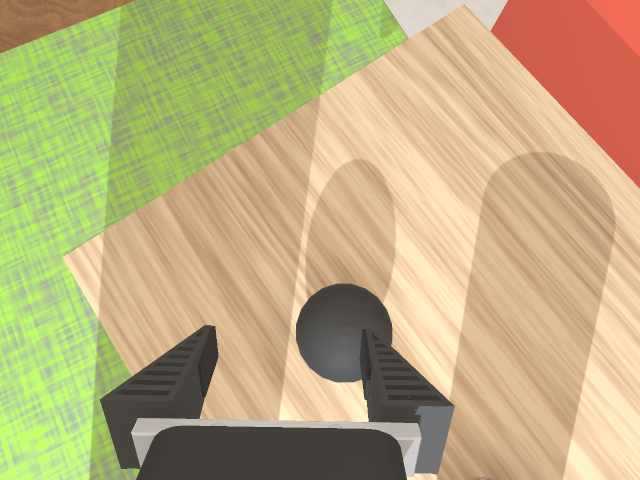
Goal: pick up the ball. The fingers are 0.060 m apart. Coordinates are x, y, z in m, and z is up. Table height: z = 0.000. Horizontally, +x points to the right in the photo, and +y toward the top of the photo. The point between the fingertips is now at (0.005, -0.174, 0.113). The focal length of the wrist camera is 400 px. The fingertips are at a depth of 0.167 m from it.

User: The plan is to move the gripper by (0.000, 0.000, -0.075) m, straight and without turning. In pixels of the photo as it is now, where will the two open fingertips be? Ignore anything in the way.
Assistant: (246, 339) and (346, 341)

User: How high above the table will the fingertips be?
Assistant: 0.038 m

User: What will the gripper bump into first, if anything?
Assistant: The ball
